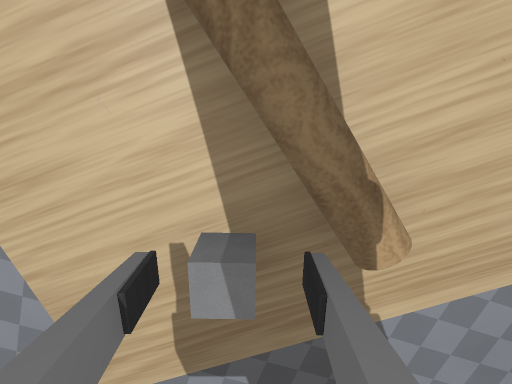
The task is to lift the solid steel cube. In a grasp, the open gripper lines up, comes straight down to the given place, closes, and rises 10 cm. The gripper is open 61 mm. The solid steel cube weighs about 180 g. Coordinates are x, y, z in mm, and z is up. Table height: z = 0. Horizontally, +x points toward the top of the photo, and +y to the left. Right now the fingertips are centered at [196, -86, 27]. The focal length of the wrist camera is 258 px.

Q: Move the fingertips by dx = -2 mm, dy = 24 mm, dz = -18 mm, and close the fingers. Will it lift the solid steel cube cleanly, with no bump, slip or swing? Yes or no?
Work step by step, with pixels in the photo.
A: Open fingertips: [123, 249] and [247, 250]
Their height above the table: 9 mm
Way in: a finger hits the solid steel cube at [247, 263].
Answer: No

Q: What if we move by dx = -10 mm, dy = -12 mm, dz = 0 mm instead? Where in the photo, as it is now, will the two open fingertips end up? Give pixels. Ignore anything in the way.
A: [189, 287] and [330, 288]
